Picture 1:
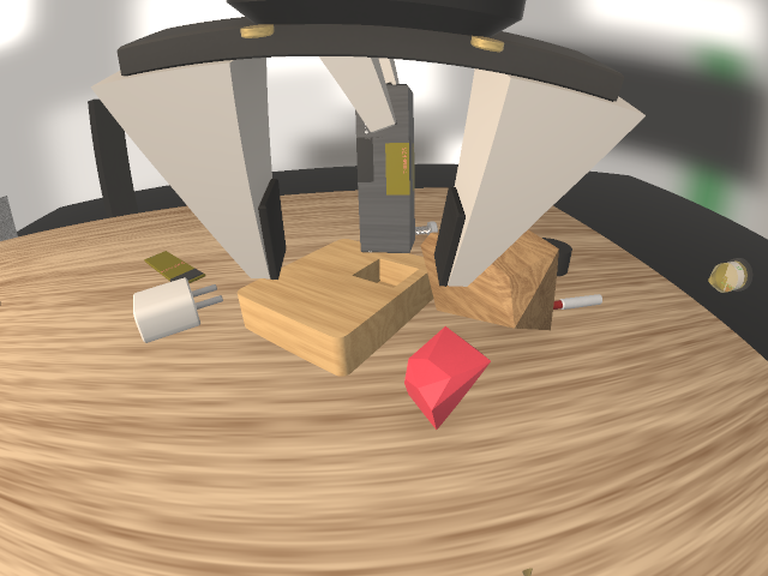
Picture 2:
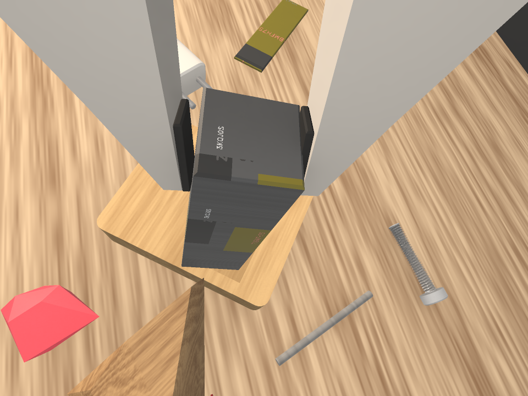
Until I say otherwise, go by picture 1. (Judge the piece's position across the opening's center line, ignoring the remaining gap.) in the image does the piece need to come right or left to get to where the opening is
left
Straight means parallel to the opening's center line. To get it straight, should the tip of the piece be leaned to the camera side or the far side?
Lean it 7° to the far side.
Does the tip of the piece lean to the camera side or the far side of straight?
It leans to the camera side, by 7°.
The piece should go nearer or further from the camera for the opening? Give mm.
Further, 8 mm.
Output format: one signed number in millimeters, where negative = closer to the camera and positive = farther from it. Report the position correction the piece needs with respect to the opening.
8
